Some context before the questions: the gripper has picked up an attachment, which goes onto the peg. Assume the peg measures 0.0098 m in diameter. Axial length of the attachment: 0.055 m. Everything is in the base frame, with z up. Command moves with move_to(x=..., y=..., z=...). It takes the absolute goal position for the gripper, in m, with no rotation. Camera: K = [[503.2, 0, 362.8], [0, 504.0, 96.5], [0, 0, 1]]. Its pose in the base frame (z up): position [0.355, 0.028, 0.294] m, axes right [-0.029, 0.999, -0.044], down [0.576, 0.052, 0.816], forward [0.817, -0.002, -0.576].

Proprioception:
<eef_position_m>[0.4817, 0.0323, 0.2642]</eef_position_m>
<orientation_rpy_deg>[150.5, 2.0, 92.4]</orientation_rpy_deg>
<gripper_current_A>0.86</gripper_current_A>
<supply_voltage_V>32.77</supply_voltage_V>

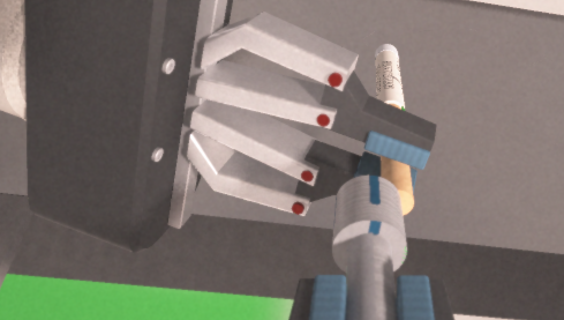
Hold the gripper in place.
move_to(x=0.4817, y=0.0323, z=0.2642)
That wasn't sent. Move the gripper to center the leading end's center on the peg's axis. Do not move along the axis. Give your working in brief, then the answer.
Now at [0.4817, 0.0323, 0.2642]
Move by [0.0015, 0.0093, 0.0007]
x: 0.4817 + 0.0015 = 0.4832
y: 0.0323 + 0.0093 = 0.0416
z: 0.2642 + 0.0007 = 0.2649
Final answer: move_to(x=0.4832, y=0.0416, z=0.2649)
